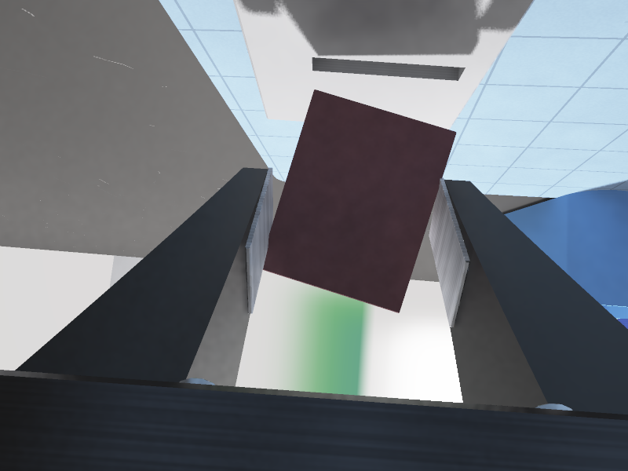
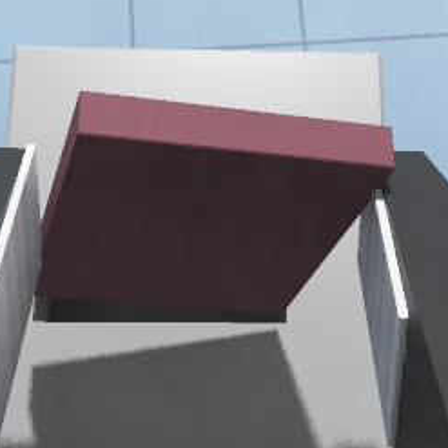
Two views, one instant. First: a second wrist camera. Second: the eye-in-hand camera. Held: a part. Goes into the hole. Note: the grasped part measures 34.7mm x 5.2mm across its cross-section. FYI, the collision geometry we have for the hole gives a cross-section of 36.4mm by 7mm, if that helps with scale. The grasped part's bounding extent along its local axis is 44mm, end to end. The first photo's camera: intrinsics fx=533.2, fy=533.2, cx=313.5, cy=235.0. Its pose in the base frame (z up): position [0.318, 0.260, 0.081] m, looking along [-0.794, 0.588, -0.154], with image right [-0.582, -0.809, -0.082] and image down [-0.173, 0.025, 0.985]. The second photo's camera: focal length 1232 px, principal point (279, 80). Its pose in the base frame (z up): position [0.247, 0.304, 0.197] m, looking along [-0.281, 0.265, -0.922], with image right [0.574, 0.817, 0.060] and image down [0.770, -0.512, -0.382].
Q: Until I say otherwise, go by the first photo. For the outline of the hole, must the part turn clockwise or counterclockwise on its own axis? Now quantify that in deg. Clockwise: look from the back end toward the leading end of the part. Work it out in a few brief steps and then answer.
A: Across its leading end, its midline runs from (314, 91) to (454, 133)
Matched to the hole, that would run from (314, 91) to (454, 133)
So it's rolled about 0°
Answer: 0°
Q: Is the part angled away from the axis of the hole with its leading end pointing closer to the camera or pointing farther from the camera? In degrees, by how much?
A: 9° closer
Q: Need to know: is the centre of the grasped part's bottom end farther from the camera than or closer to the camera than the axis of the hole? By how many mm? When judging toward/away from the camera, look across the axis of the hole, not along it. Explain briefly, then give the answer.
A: The first photo: leading end at (384, 112), hole at (386, 69)
The second photo: leading end at (158, 287), hole at (161, 298)
Let g be the gap along the axis, d the offset away from the first photo's camera, and s the offset to the right in the first photo
s ≈ 0.1 mm
In the first photo it looks 9.9 mm out along the axis: 0.89 g + 0.45 d = 9.9
In the second photo it looks 1.5 mm out along the axis: 0.22 g + 0.97 d + 0.07 s = 1.5
Solving: g = 11.7 mm, d = -1.1 mm
Answer: 1.1 mm closer
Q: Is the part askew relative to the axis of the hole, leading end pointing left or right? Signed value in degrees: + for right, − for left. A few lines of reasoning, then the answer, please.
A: Leading end at (384, 112)
30 mm back along its center line: (346, 232)
If it were straight, that would be at (376, 236)
The difference has a component of 30.4 px left
At about 4.28 px/mm, that's 30.4 / 4.28 = 7.1 mm
Its back end leans asin(7.1 / 30) = 14° that way, so its leading end points right
Answer: 14
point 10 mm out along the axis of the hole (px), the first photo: (384, 108)
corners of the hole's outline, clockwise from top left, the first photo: (311, 57), (465, 67), (458, 80), (312, 70)
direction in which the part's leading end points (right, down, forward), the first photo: [0.30, -0.95, -0.02]
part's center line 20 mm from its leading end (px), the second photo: (191, 225)
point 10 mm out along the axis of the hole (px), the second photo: (159, 282)
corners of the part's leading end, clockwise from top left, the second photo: (30, 259), (280, 279), (281, 314), (27, 296)
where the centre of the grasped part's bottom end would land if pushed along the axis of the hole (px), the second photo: (160, 305)
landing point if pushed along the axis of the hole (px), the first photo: (387, 67)
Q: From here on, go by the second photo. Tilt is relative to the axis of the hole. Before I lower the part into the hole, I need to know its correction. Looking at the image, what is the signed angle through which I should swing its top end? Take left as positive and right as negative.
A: 13°
